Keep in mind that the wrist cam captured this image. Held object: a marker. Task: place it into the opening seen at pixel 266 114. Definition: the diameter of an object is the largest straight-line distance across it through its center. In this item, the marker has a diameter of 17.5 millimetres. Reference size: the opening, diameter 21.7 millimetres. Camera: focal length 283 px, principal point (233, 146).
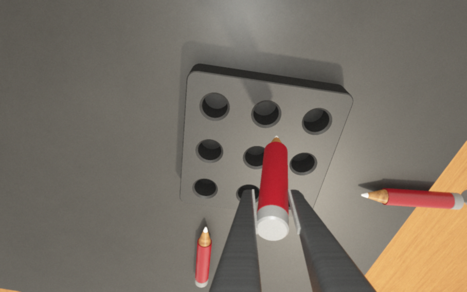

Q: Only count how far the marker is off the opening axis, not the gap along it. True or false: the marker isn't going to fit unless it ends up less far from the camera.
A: True
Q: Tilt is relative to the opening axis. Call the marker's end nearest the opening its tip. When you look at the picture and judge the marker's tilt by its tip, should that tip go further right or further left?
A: The tip should go further left.
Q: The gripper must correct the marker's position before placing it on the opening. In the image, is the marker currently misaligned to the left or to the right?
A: To the right
